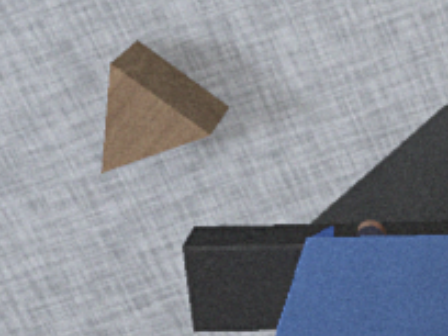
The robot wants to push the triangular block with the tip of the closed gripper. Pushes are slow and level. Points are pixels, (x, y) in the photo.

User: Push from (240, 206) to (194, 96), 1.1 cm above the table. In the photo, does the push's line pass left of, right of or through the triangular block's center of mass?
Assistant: Right of it

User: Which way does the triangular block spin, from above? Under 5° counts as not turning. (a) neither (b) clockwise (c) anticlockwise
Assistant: c
